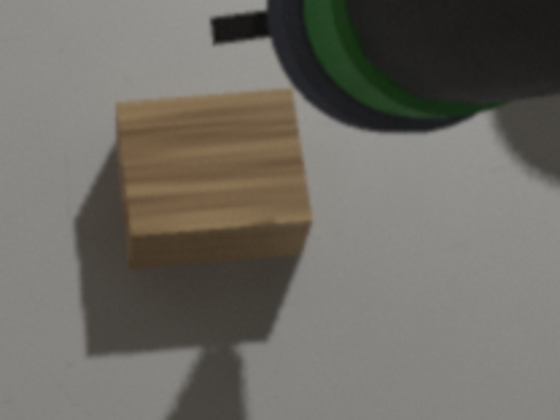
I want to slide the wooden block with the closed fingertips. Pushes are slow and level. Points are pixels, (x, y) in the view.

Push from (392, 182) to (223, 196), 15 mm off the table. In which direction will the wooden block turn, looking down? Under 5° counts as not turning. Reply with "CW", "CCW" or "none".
CW
